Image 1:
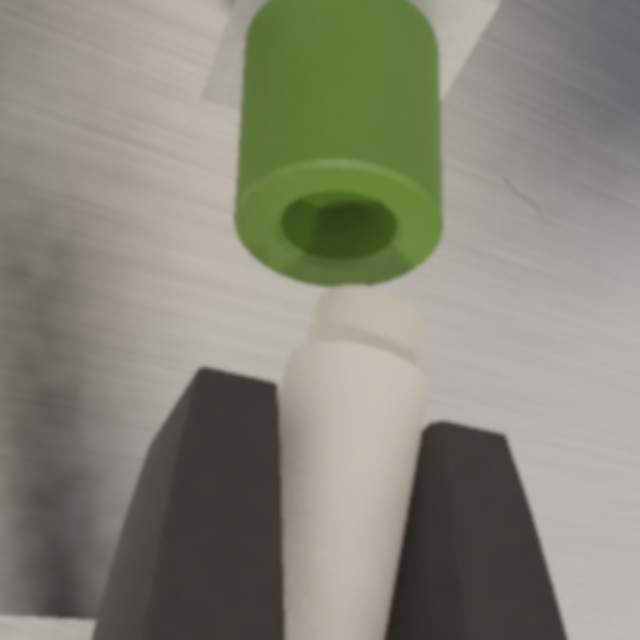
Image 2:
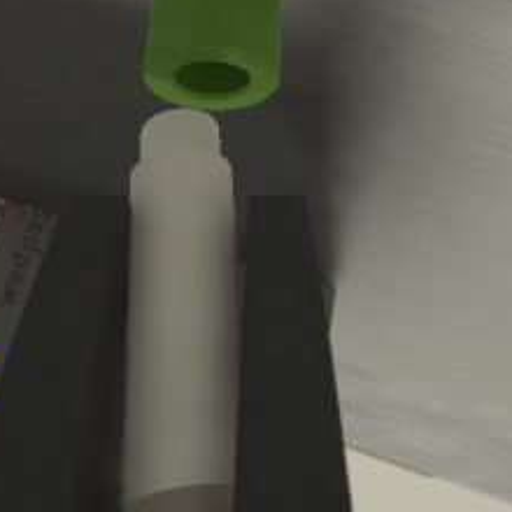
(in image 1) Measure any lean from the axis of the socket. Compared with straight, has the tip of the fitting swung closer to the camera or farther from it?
closer
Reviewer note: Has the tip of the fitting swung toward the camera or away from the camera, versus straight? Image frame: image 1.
The tip has swung 5° toward the camera.
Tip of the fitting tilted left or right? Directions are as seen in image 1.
Right
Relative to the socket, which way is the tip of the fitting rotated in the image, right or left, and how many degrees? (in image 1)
Right, 10 degrees
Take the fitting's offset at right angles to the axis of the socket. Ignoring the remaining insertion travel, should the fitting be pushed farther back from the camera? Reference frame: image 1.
No.
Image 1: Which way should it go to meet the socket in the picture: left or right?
Left
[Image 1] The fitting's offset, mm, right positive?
2.8 mm
